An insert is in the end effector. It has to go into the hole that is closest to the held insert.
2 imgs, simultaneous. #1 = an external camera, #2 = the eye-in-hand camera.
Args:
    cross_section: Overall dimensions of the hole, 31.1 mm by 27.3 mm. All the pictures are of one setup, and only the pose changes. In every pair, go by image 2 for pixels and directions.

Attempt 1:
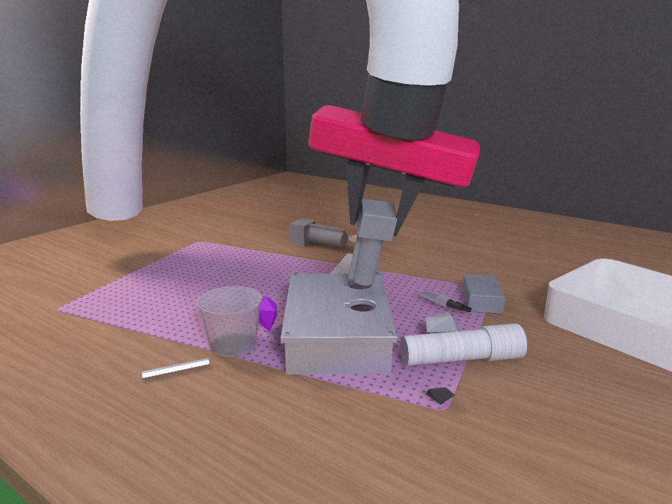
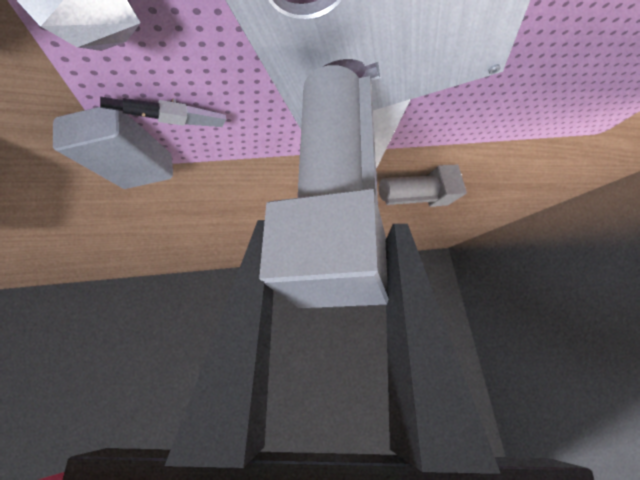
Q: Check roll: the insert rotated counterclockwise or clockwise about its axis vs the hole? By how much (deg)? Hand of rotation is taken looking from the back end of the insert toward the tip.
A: Counterclockwise, 0.8°
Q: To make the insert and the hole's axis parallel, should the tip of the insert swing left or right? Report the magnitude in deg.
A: Left, 9.2°
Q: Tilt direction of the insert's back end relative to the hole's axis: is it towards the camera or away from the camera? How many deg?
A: Towards, 11.6°
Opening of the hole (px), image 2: [339, 82]

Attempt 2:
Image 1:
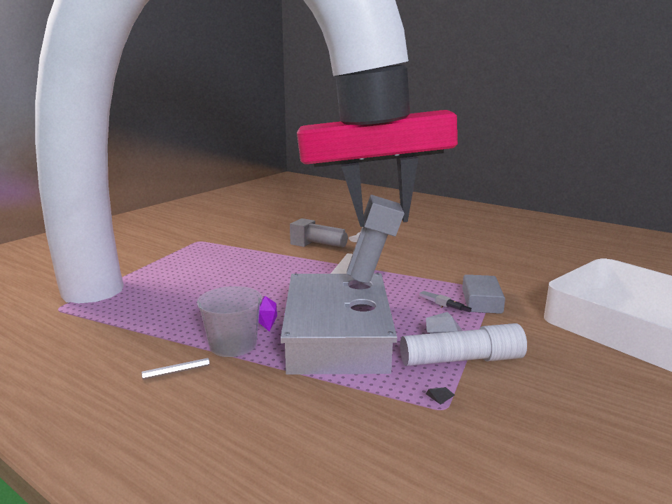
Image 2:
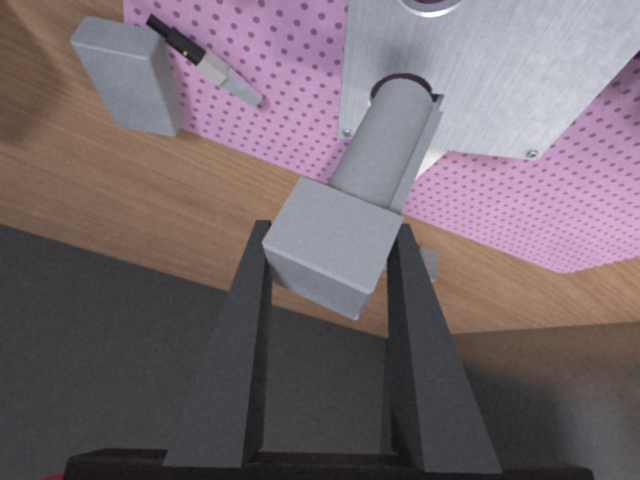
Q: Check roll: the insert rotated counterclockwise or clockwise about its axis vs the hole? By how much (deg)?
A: Clockwise, 0.5°
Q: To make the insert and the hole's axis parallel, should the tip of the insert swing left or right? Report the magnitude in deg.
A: Left, 16.9°
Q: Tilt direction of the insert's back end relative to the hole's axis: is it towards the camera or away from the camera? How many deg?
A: Towards, 4.4°
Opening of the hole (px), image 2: [400, 99]
